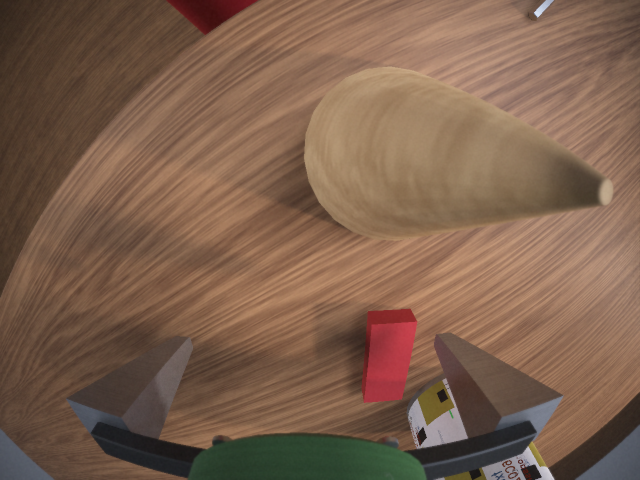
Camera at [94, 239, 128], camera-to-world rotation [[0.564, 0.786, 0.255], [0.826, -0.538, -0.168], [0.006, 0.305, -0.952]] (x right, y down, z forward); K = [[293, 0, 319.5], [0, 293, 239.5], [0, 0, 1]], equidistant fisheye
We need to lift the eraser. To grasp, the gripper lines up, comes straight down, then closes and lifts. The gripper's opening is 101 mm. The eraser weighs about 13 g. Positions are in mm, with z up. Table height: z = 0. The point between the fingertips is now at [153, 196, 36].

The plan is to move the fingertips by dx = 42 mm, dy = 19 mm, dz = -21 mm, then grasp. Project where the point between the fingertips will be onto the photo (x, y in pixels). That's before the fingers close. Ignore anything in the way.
[390, 355]

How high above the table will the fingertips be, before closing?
15 mm

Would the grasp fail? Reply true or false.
true
